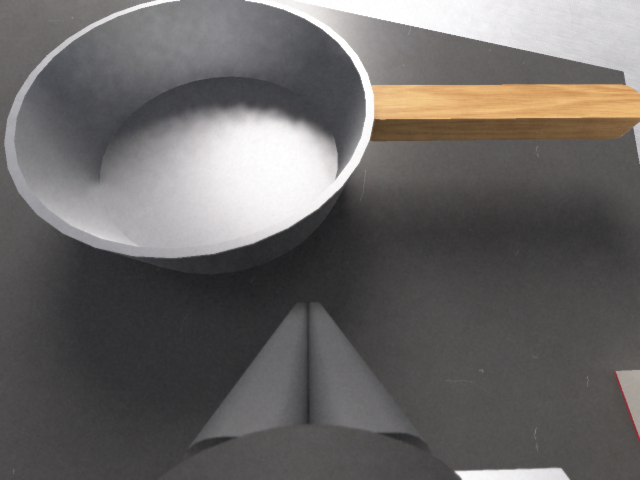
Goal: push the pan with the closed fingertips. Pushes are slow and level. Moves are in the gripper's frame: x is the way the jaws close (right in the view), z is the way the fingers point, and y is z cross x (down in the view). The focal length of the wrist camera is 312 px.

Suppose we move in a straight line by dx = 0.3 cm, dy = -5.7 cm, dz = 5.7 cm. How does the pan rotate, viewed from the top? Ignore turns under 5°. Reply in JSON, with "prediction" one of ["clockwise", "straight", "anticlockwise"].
{"prediction": "anticlockwise"}

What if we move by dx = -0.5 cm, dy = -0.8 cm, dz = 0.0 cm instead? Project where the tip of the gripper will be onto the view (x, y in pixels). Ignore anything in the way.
[295, 303]

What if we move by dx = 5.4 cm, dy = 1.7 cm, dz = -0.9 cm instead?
[444, 368]
